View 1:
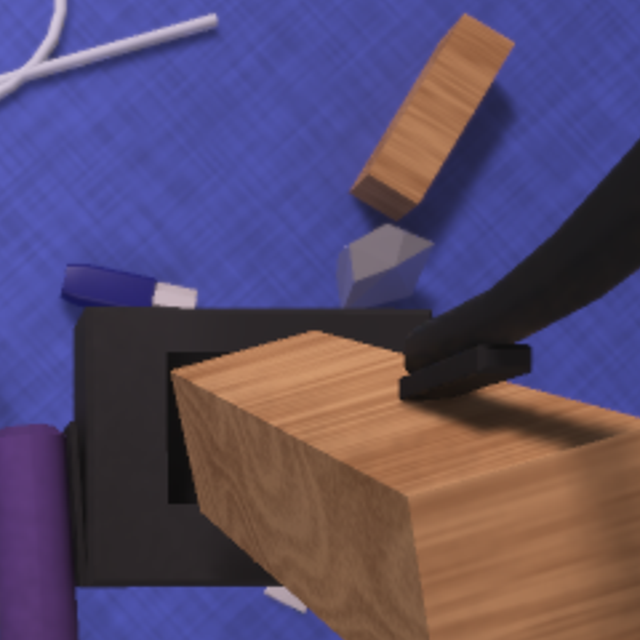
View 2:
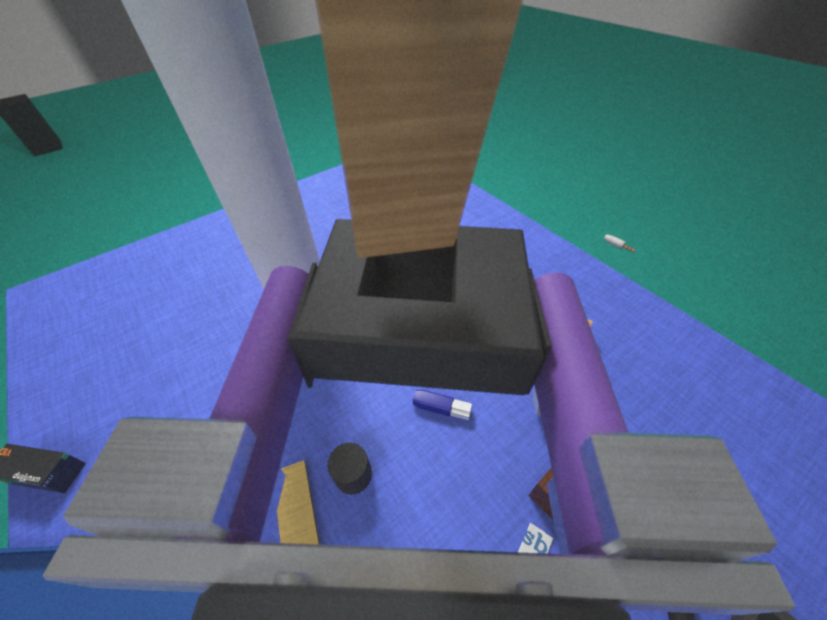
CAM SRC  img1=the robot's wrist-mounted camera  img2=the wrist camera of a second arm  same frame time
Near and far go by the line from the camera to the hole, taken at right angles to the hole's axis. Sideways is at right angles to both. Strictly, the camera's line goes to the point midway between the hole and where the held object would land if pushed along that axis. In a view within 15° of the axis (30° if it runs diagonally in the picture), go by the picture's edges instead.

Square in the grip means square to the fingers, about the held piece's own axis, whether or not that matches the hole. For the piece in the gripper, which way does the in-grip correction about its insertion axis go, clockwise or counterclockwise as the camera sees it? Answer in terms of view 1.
clockwise
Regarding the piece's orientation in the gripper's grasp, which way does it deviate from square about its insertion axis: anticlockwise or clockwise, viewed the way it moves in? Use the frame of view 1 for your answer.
Anticlockwise
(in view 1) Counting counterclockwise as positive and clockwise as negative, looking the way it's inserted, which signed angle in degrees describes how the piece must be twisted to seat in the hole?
-16°
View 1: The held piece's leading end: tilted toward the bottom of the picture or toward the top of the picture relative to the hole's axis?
Up
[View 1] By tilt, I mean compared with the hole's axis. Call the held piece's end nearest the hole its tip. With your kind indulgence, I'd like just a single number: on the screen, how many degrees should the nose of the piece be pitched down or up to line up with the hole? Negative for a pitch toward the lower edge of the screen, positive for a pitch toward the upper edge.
-18°
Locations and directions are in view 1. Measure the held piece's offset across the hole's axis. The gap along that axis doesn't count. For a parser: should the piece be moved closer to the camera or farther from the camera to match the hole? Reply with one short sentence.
It should be moved farther from the camera.
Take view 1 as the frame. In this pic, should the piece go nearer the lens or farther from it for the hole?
Farther
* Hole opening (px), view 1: [242, 428]
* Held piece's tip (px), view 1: [256, 422]
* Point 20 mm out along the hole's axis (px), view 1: [282, 412]
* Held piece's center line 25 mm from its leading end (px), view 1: [332, 463]
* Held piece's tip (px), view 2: [398, 212]
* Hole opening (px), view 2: [410, 265]
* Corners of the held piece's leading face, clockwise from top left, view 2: [346, 180], [434, 171], [453, 245], [357, 258]
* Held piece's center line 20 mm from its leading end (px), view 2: [400, 137]
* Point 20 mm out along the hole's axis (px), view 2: [410, 195]
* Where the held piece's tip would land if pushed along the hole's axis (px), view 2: [400, 267]
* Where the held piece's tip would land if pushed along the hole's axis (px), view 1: [226, 434]
